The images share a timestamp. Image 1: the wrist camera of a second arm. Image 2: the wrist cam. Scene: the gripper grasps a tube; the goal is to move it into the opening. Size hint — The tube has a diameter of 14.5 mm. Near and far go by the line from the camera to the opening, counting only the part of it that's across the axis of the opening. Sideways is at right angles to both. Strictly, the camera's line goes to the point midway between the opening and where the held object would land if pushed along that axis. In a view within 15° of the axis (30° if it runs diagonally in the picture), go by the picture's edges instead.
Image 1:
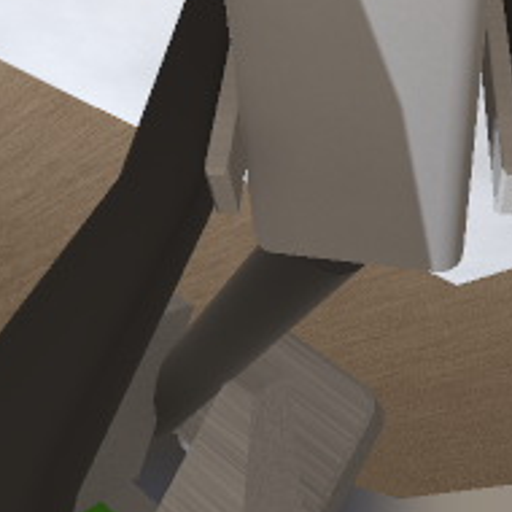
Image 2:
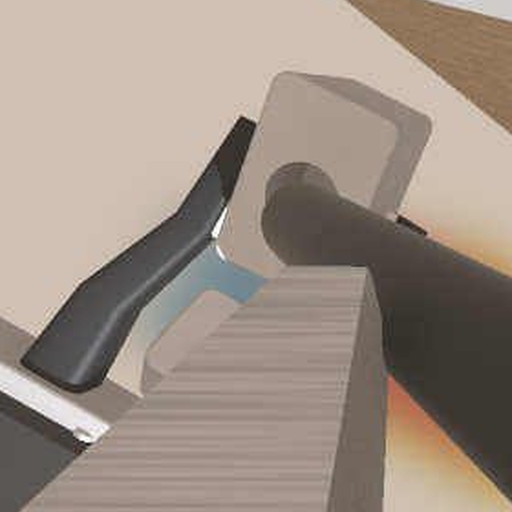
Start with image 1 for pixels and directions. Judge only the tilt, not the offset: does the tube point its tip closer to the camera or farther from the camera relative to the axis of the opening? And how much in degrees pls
16° closer

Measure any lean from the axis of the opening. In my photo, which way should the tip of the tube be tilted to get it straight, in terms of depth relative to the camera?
Away from the camera

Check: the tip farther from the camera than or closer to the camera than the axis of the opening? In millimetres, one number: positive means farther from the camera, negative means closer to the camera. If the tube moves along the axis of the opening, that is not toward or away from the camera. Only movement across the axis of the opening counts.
1.9

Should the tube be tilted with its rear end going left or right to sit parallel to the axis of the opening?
right

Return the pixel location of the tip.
[335, 225]

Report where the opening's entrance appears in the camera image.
[374, 145]

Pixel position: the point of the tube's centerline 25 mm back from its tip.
[285, 277]

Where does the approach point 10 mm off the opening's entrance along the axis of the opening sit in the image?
[374, 192]

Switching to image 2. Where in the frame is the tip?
[303, 223]

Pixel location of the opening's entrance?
[301, 200]

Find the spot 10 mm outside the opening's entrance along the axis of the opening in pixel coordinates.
[286, 206]

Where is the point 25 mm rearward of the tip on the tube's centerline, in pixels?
[336, 248]

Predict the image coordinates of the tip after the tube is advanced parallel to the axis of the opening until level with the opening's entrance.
[331, 209]

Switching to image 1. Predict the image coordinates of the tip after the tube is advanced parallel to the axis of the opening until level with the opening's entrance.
[332, 136]
